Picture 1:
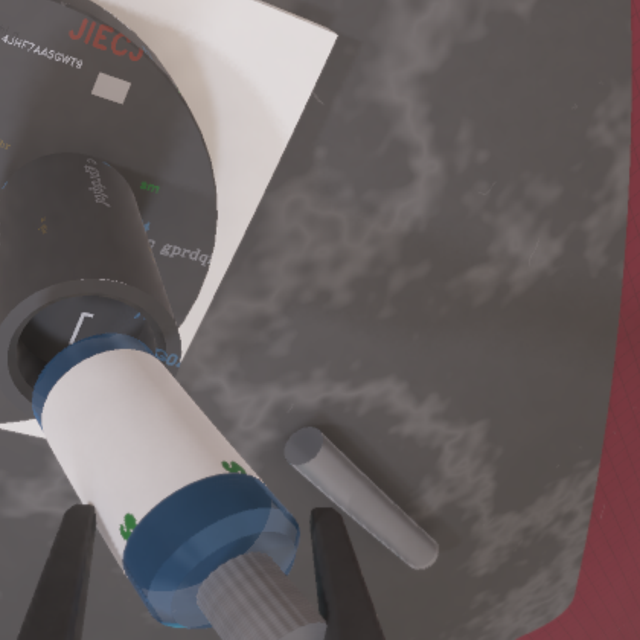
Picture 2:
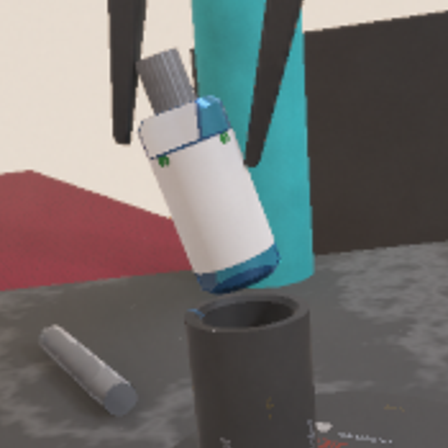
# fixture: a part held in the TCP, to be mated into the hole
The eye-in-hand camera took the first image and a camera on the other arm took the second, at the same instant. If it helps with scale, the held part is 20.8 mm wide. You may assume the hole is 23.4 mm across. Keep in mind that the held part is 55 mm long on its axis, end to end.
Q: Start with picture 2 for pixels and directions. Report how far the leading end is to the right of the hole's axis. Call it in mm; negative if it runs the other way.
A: 0

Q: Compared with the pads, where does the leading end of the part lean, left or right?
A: Right

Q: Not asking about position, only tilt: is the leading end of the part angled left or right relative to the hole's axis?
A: Right

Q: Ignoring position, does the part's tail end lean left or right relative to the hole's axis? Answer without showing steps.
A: Left

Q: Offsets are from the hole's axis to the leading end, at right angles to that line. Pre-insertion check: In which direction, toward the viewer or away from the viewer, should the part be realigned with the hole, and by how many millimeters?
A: Away from the viewer, 2 mm

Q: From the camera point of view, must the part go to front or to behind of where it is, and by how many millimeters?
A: To behind, 2 mm
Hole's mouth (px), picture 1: (87, 359)
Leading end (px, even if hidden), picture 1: (91, 382)
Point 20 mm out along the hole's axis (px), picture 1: (101, 441)
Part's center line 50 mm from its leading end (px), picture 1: (264, 620)
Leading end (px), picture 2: (243, 279)
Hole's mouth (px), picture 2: (247, 310)
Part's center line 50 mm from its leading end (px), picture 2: (165, 79)
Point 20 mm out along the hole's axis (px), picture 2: (240, 232)
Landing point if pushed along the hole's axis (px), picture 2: (246, 312)
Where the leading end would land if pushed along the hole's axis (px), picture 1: (86, 350)

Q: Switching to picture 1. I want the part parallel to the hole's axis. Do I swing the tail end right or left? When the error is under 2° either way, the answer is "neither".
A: Left

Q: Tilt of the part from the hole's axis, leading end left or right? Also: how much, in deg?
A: Left, 16°
